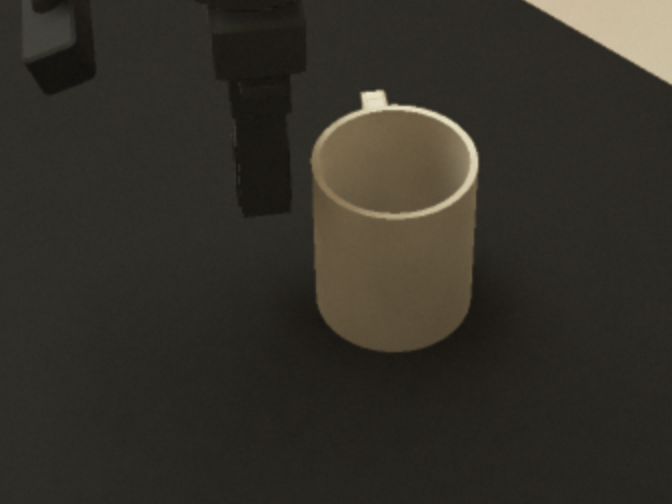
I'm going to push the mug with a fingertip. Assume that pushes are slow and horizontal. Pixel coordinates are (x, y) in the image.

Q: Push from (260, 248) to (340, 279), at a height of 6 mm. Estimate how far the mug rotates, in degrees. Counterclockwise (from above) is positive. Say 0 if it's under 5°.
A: 26
